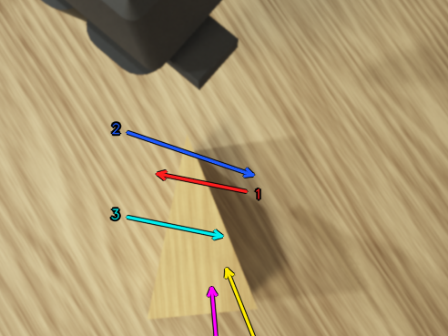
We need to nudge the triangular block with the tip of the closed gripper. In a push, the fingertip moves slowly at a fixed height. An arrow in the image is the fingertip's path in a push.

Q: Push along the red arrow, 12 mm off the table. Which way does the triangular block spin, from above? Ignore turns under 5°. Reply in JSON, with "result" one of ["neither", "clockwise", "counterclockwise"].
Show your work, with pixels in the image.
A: The push goes from (246, 191) to (157, 173).
In the image, it goes mostly left.
The center of mass is at (199, 250).
The push's line passes above the center of mass.
Pushing left, above the center of mass, turns it counterclockwise.
Answer: {"result": "counterclockwise"}
